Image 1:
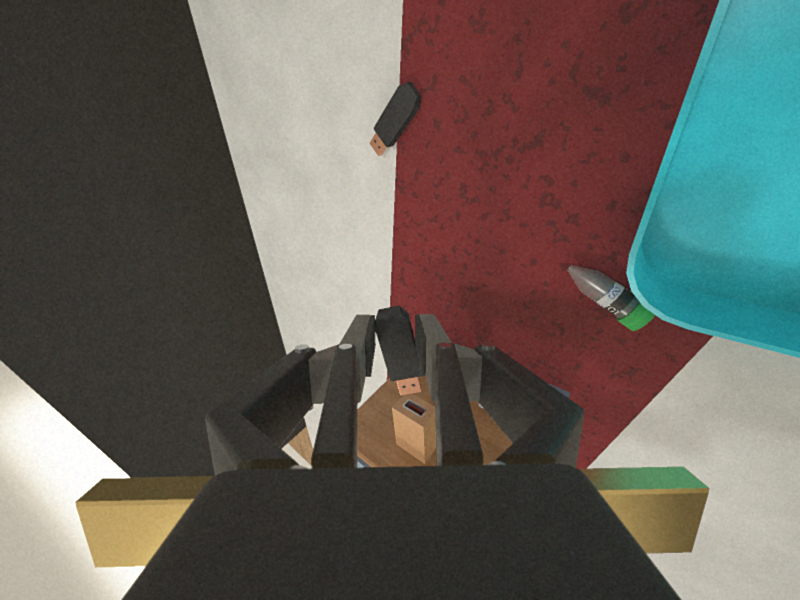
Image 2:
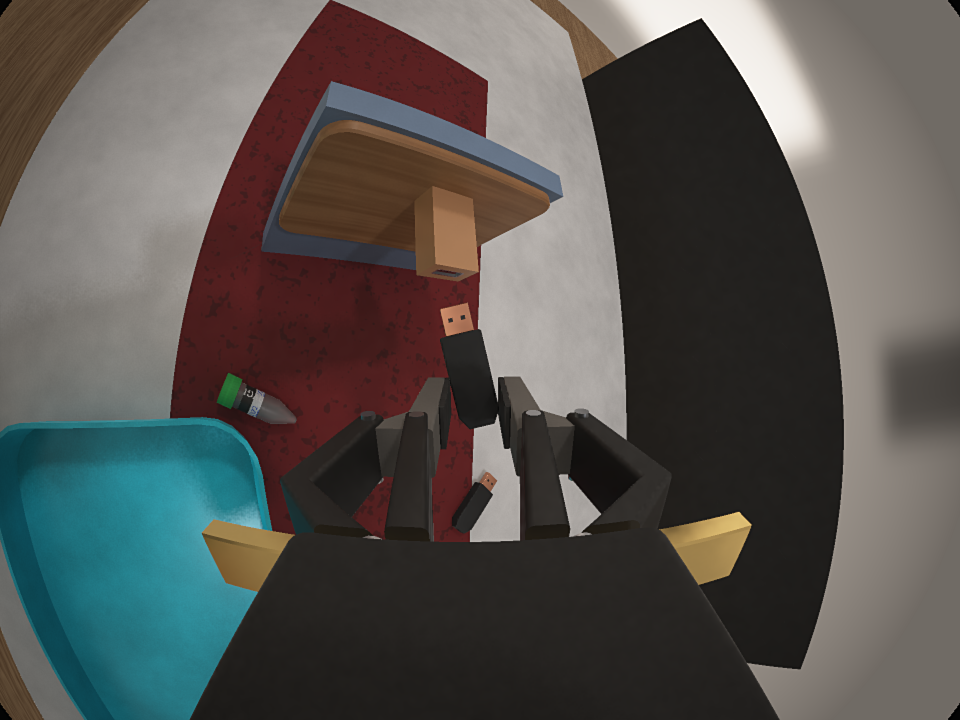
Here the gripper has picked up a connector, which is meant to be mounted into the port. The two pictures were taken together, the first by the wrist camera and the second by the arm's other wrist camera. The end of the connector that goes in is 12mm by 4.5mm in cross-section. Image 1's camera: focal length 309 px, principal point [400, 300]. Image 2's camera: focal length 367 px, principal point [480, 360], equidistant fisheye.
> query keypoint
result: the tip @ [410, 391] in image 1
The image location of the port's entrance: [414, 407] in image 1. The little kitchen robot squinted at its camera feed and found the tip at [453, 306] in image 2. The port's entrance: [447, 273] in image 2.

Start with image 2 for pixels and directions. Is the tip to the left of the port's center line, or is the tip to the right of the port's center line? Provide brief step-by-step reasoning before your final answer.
Tip at [453, 306], port at [447, 273]
Gap along the axis ≈ 15.0 mm
Pushed straight in, it lands at [451, 272]
Its miss has a component of 4.0 px right
Scale that way ≈ 2.31 px/mm
Offset = 4.0 / 2.31 = 1.7 mm
Final answer: Right
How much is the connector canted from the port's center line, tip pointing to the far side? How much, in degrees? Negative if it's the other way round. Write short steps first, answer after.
If it were straight, the connector would be seen about 76° from end-on
It's seen about 84° from end-on
Its back end leans 84 - 76 = 8° to the far side, so its tip points to the near side
Final answer: -8
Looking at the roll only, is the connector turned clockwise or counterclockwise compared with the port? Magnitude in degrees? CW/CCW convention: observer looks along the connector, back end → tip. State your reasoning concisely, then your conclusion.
Across its tip, its midline runs from [440, 309] to [467, 302]
Matched to the port, that would run from [442, 307] to [464, 304]
So it's rolled about 39° counterclockwise
Final answer: Counterclockwise, 39°
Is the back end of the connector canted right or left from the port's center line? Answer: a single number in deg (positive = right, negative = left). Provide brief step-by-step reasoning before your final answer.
Tip at [453, 306]
50 mm back along its center line: [480, 420]
If it were straight, that would be at [462, 425]
The difference has a component of 19.0 px right
At about 2.37 px/mm, that's 19.0 / 2.37 = 8.0 mm
Its back end leans asin(8.0 / 50) = 9° that way, so its tip points left
Final answer: 9
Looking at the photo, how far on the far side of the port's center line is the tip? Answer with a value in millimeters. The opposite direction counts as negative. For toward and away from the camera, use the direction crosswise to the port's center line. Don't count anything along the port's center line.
-0.3
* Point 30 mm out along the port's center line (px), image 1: [412, 371]
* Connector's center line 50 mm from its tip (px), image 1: [389, 313]
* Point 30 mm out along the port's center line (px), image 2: [452, 341]
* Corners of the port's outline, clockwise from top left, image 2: [432, 273], [438, 269], [462, 273], [455, 276]
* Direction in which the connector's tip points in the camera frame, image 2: [-0.23, -0.97, -0.05]
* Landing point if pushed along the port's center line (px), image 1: [411, 408]
